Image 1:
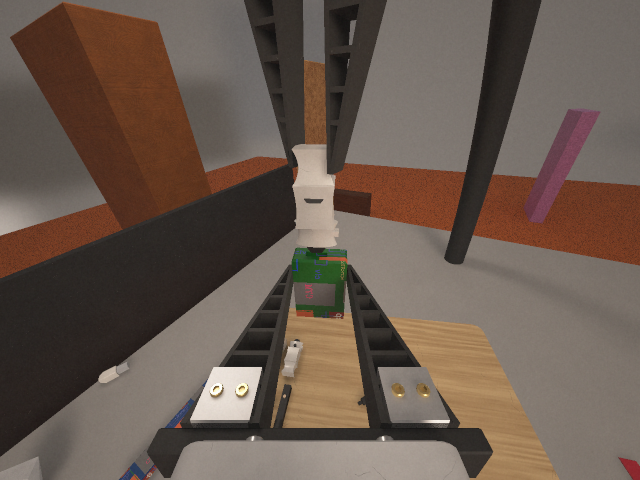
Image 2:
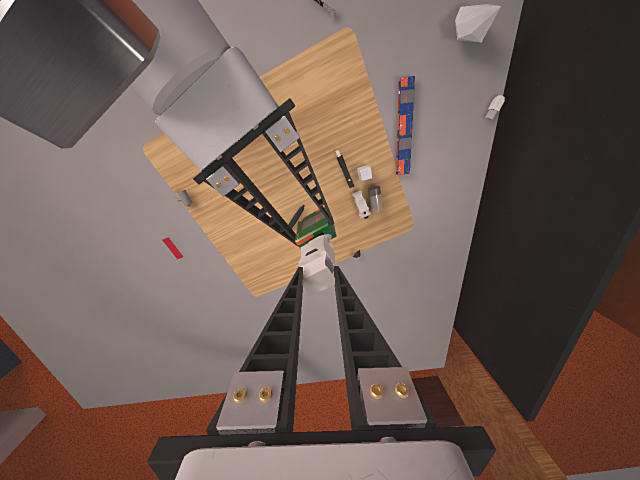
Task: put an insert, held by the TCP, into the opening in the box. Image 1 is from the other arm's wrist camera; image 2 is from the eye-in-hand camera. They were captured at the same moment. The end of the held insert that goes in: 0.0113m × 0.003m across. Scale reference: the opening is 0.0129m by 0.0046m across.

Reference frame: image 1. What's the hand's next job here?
It's lined up and straight, so push it straight in.
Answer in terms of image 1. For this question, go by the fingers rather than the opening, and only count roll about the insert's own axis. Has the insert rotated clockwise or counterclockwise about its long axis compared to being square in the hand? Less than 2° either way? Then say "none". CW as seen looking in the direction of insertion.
Counterclockwise
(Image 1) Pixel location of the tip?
[316, 252]
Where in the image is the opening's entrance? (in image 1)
[316, 254]
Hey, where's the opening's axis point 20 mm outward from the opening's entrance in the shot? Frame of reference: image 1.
[315, 226]
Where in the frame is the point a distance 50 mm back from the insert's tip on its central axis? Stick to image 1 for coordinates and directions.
[315, 172]
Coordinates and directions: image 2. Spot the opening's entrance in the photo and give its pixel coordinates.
[317, 238]
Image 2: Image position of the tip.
[317, 238]
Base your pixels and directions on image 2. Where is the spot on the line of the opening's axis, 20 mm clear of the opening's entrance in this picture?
[318, 248]
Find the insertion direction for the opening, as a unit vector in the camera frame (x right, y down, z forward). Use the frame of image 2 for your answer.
[-0.02, -0.43, 0.90]
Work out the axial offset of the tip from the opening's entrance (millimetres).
1 mm
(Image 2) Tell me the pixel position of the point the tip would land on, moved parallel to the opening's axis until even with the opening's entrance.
[317, 238]
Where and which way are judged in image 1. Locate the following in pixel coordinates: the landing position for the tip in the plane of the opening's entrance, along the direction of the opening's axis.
[316, 253]
